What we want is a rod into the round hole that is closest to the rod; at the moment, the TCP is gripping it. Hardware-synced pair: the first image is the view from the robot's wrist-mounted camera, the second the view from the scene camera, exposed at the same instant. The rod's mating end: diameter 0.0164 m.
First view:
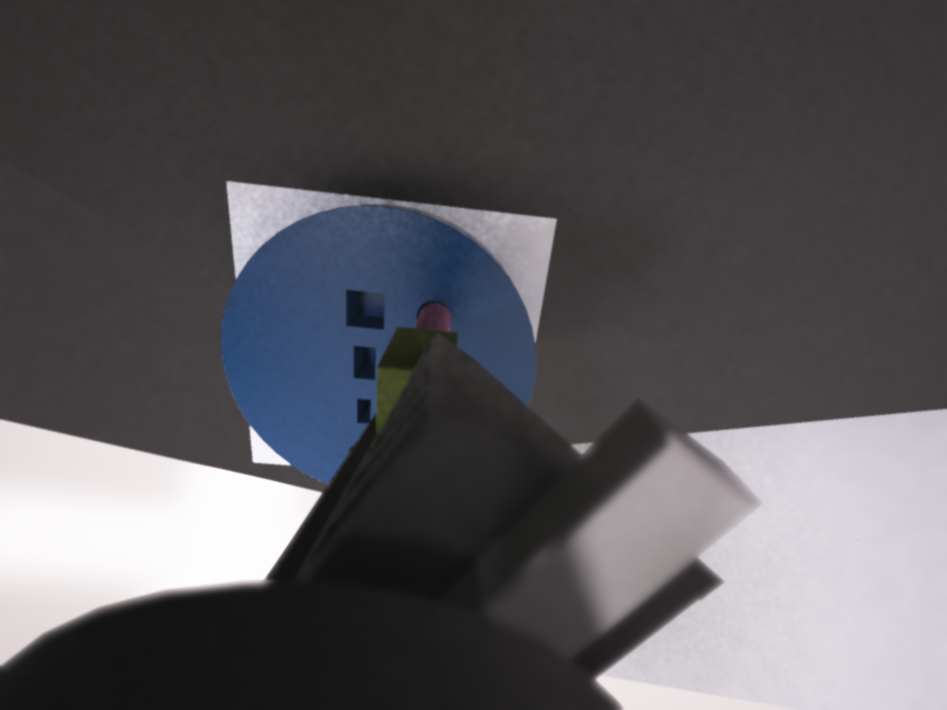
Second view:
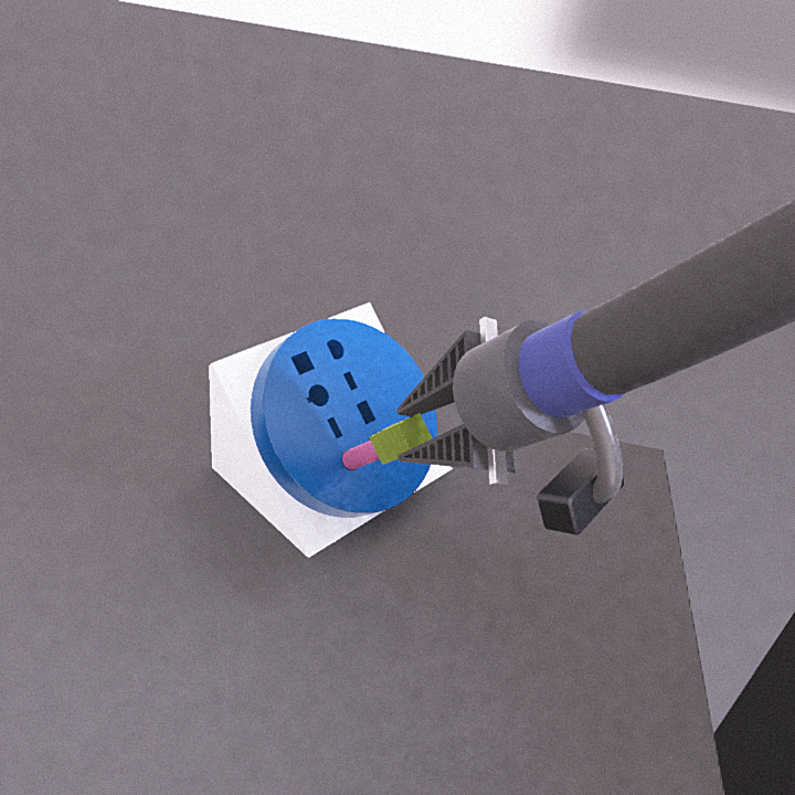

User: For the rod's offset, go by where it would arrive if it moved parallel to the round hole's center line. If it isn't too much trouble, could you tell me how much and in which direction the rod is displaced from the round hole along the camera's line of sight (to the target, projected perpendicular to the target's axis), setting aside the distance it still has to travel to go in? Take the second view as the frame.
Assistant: 1.1 mm toward the camera
